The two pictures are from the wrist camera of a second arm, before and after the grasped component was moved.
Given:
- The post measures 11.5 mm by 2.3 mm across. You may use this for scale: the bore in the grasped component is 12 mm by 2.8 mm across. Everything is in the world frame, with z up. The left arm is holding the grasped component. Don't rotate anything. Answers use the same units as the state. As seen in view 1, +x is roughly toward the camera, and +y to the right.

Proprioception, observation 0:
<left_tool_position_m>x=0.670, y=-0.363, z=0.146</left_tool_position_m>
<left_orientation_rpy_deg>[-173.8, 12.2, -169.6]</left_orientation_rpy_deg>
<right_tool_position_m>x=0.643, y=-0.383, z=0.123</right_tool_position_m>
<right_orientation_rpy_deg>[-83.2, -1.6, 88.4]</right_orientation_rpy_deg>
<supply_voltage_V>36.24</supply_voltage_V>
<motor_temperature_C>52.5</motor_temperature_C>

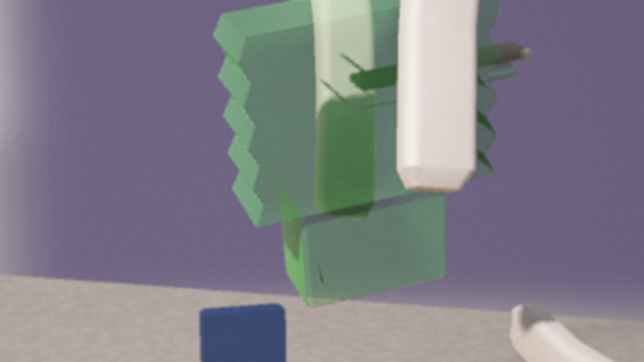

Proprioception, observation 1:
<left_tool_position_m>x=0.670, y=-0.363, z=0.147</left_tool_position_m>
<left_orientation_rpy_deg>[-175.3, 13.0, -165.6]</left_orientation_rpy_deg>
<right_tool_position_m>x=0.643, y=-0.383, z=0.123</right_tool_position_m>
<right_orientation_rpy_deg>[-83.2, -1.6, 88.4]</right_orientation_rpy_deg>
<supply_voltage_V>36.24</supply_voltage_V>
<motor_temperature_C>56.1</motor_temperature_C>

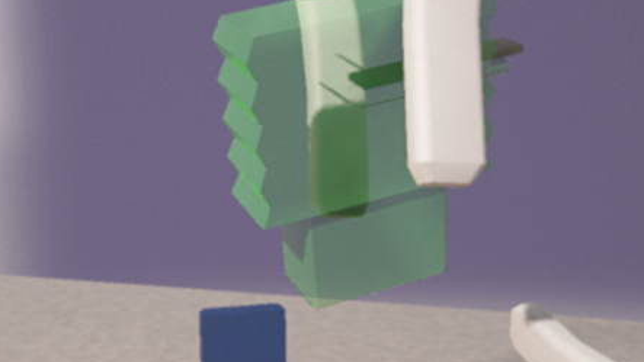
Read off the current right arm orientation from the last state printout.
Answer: [-83.2, -1.6, 88.4]
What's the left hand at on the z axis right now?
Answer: 0.147
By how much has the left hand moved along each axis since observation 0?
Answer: x=0.000, y=0.000, z=0.001
